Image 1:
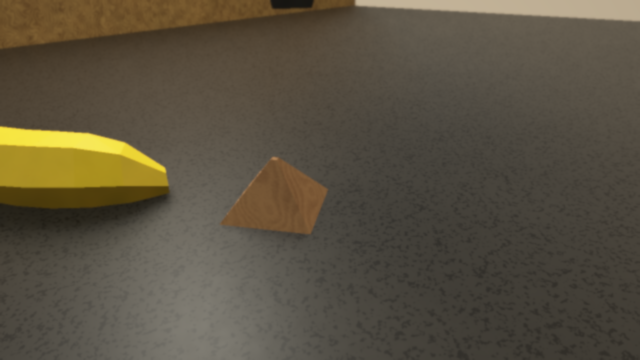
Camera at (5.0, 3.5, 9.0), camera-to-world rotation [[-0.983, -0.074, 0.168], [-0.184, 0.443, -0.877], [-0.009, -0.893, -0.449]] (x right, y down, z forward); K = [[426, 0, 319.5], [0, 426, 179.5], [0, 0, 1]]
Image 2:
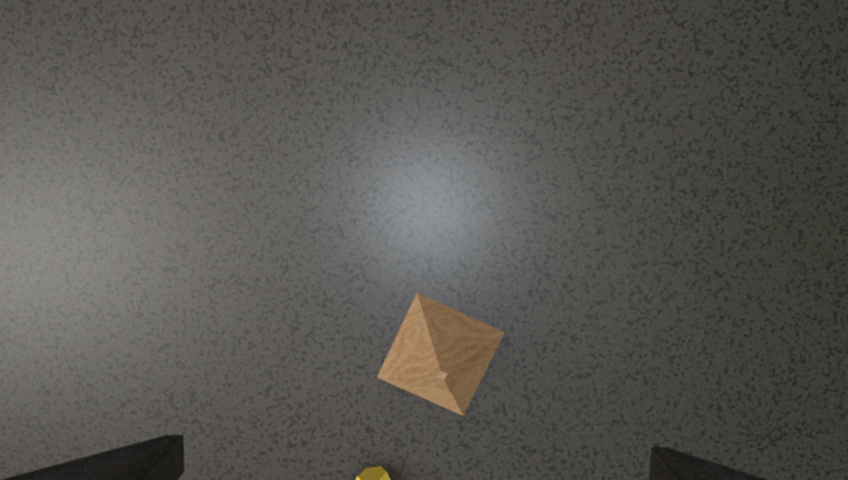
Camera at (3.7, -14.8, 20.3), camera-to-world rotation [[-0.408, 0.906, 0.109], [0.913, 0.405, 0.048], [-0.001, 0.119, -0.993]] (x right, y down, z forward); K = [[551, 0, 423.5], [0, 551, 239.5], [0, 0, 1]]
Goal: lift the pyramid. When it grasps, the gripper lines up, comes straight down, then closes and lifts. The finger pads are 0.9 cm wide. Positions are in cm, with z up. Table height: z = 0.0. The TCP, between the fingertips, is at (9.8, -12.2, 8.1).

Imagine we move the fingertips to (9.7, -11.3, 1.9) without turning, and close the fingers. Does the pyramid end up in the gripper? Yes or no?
No

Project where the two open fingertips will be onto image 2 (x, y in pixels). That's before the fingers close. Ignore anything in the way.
(287, 371) and (601, 379)
